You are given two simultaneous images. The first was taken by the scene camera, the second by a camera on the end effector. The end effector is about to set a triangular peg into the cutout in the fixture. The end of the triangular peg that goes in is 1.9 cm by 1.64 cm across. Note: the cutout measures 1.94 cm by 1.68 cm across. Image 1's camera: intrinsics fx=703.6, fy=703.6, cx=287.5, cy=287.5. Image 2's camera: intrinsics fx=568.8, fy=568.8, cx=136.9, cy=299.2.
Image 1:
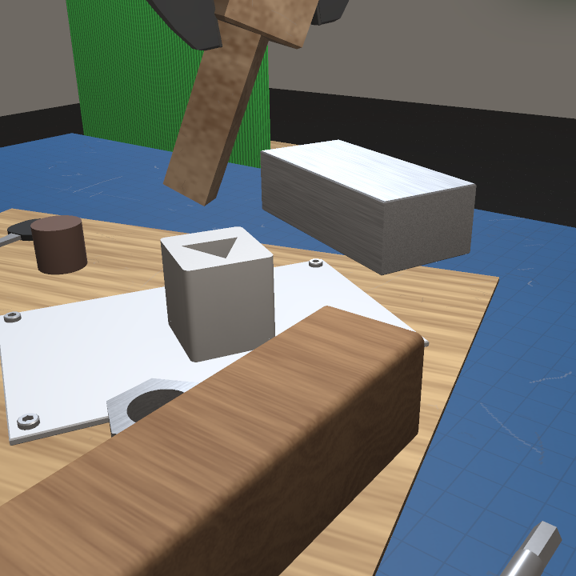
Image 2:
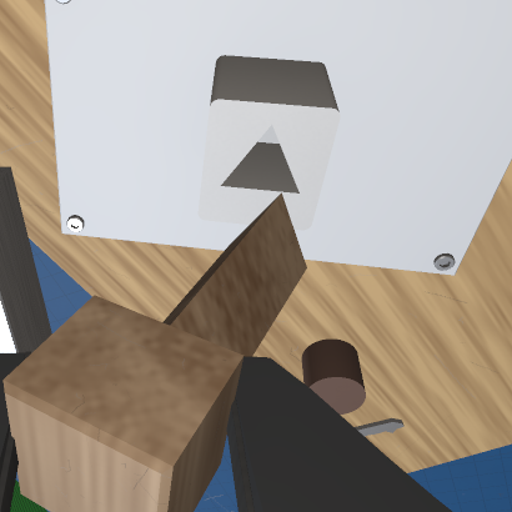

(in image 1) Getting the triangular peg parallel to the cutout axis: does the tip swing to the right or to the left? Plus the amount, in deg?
Right, 22 degrees

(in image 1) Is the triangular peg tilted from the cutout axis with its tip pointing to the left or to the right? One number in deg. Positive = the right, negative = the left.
-22

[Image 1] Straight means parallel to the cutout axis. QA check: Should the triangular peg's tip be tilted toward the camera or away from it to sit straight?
The tip should be tilted 4° away from the camera.

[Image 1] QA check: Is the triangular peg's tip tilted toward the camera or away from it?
The tip is tilted 4° toward the camera.

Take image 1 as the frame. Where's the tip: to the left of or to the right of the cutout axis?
Left

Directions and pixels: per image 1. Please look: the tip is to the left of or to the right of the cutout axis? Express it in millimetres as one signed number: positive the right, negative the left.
-5.4

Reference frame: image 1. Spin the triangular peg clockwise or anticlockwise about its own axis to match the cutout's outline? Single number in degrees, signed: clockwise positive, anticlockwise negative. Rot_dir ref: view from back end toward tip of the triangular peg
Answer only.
0

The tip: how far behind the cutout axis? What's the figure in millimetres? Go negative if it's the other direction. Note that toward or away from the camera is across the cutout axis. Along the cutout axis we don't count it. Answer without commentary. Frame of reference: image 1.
+7.5

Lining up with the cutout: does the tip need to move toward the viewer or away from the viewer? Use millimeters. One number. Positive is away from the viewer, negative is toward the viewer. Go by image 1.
-7.5

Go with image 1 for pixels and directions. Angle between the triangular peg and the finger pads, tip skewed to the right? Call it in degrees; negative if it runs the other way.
-30
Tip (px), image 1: [194, 196]
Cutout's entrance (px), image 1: [214, 246]
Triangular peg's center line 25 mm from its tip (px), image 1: [218, 121]
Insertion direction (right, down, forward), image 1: [0.02, 0.91, 0.41]
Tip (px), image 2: [272, 235]
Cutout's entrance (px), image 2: [263, 169]
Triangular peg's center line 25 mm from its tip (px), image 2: [229, 291]
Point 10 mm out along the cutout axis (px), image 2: [264, 189]
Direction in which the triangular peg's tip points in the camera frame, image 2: [0.51, -0.52, 0.69]
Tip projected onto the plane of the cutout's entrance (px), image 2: [270, 201]
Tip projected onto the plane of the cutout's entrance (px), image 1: [197, 240]

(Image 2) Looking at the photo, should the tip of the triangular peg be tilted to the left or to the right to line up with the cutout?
To the left.

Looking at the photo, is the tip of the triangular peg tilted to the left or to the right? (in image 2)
To the right.
